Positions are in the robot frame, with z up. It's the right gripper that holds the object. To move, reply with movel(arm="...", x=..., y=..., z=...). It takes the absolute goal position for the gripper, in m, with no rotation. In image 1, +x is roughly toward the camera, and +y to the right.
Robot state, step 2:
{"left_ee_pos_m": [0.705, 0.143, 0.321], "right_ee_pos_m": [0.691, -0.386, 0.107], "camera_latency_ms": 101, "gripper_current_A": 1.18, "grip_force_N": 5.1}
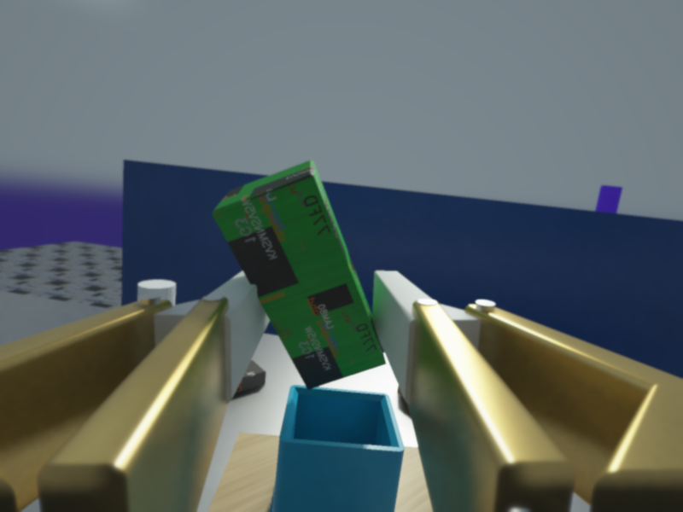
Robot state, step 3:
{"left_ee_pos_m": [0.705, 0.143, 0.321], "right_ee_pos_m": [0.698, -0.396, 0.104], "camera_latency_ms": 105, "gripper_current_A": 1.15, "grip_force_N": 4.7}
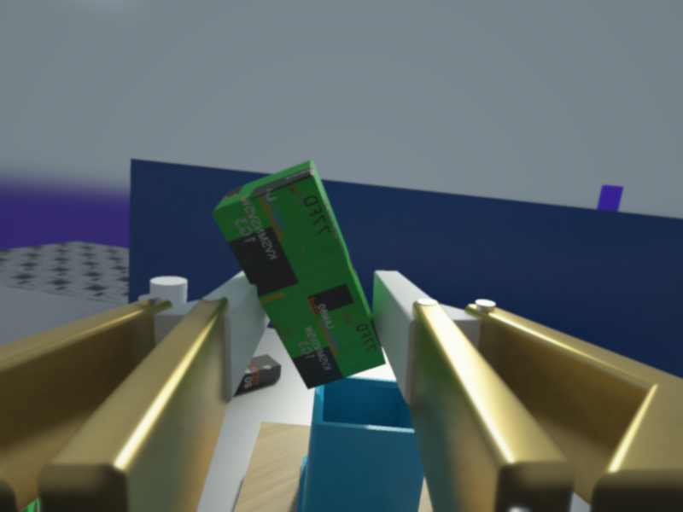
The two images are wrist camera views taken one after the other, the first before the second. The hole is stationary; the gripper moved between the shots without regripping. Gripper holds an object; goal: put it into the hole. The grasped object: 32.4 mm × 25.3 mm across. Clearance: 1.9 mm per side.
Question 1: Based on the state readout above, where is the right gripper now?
[0.698, -0.396, 0.104]
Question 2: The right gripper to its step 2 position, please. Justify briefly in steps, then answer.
Now at [0.698, -0.396, 0.104]
Move by [-0.007, 0.010, 0.003]
x: 0.698 - 0.007 = 0.691
y: -0.396 + 0.010 = -0.386
z: 0.104 + 0.003 = 0.107
=> movel(arm="right", x=0.691, y=-0.386, z=0.107)
